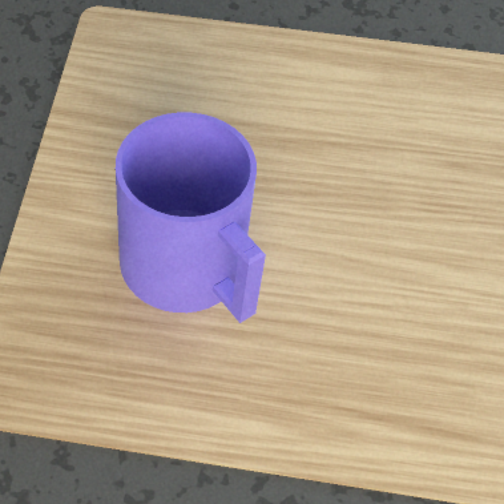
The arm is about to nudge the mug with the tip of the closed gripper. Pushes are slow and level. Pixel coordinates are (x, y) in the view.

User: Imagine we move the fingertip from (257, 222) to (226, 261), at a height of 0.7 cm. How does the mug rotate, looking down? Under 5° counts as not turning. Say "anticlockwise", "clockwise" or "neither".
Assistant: clockwise
